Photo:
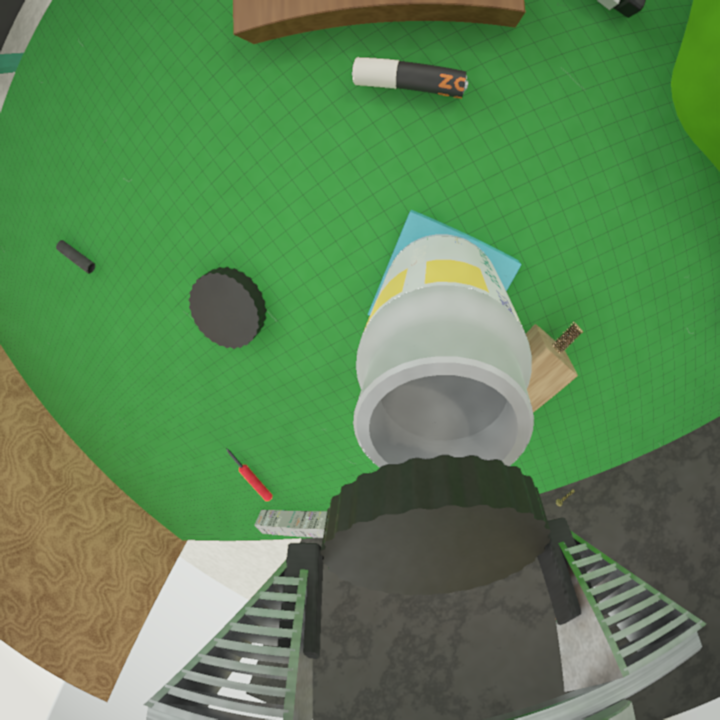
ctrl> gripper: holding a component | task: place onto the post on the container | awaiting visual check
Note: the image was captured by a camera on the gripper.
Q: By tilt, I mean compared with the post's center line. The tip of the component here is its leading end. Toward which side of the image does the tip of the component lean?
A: Left
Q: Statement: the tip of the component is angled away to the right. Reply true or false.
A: false
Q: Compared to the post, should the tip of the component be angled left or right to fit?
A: Right.
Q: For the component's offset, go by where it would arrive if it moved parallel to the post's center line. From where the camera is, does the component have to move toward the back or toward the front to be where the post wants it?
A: front
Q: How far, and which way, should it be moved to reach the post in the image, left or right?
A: 1.1 mm right
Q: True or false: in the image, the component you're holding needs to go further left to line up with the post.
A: False
